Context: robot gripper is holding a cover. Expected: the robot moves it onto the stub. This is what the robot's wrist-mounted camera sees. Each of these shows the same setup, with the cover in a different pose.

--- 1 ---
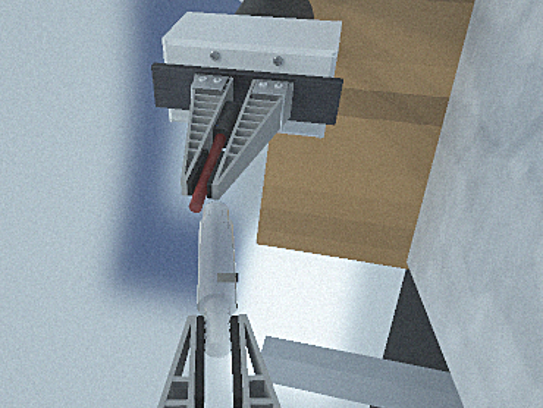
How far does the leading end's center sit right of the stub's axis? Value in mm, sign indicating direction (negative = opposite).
8
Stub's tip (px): (195, 207)

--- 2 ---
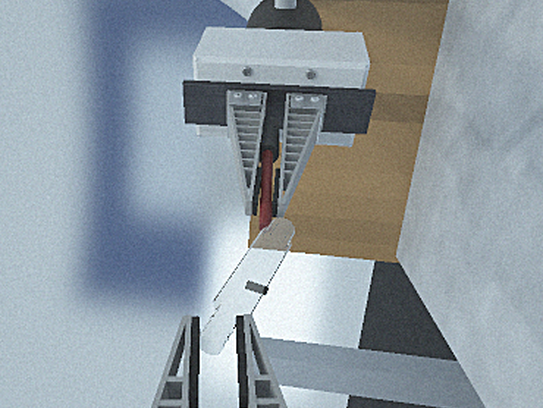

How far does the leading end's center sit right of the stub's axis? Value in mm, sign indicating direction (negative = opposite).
7

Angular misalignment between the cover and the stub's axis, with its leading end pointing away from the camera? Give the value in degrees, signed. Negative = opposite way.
6
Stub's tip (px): (265, 227)

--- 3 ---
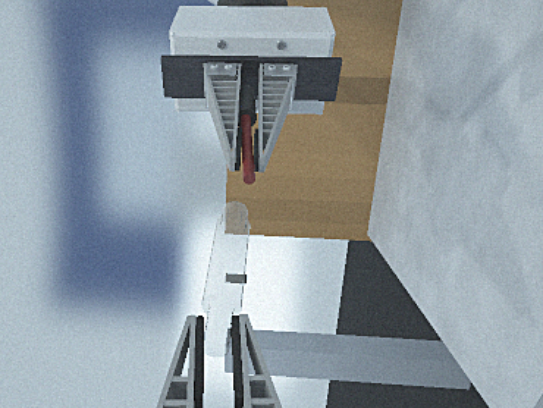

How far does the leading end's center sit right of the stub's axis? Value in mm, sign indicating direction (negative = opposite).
-6

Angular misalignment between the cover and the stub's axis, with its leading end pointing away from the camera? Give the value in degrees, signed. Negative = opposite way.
0
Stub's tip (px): (249, 179)

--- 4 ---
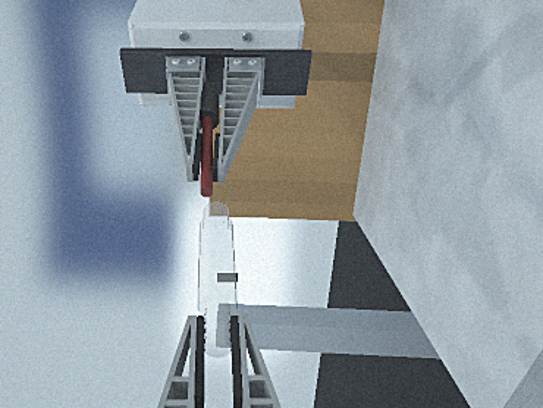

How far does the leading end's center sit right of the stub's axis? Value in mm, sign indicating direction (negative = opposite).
4

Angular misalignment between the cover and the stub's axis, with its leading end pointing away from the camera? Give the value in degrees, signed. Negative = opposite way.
4
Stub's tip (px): (206, 192)

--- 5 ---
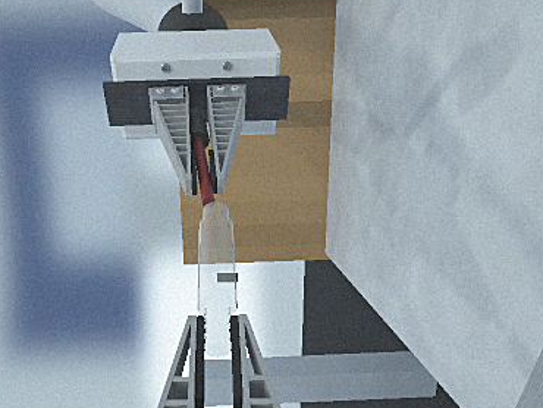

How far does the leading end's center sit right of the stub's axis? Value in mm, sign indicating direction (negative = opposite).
2

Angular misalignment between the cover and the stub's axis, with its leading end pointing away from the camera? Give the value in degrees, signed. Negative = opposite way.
-3
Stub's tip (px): (208, 202)

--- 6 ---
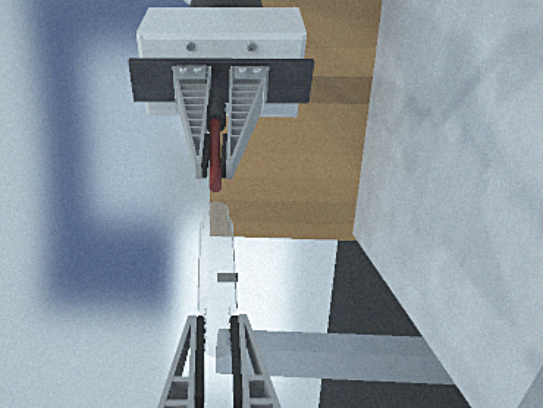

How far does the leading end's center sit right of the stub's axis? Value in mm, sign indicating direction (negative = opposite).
0

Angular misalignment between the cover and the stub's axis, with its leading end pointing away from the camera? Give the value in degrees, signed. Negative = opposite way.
0
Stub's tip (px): (215, 187)

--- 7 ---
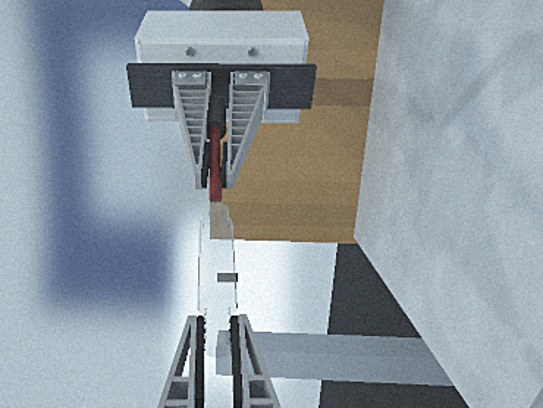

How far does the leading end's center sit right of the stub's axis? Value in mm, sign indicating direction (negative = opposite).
0

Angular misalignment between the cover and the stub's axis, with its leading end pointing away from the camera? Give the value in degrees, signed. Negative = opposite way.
0
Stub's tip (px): (215, 198)

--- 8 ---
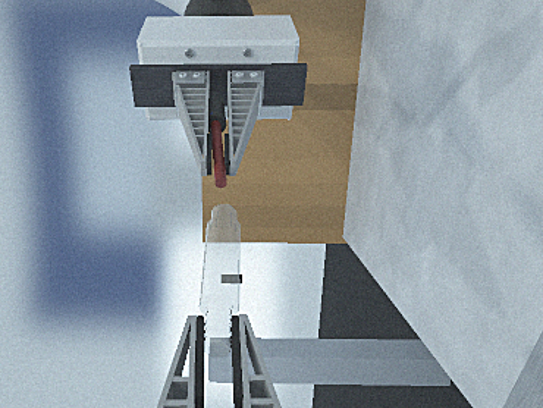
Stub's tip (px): (221, 183)
